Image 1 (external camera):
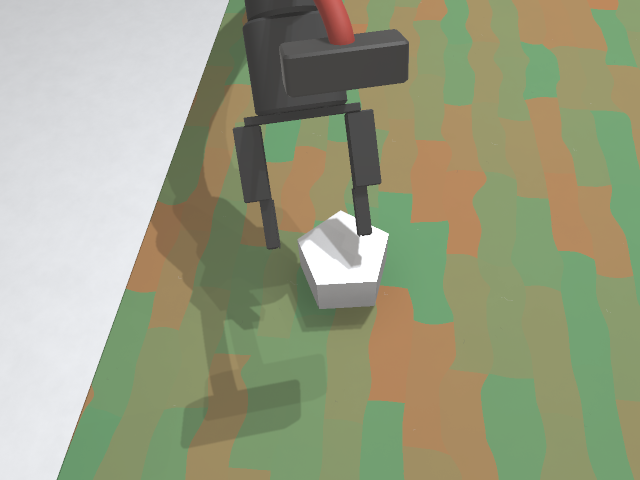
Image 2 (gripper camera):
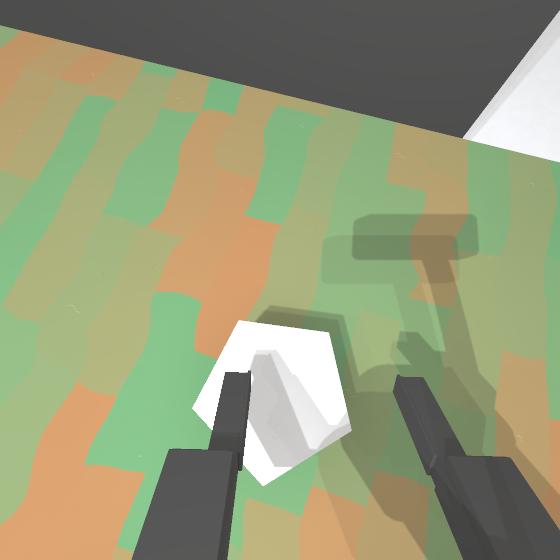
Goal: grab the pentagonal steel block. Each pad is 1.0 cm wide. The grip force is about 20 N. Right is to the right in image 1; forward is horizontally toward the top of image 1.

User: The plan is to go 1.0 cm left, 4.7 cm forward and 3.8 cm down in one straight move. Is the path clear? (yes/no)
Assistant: no
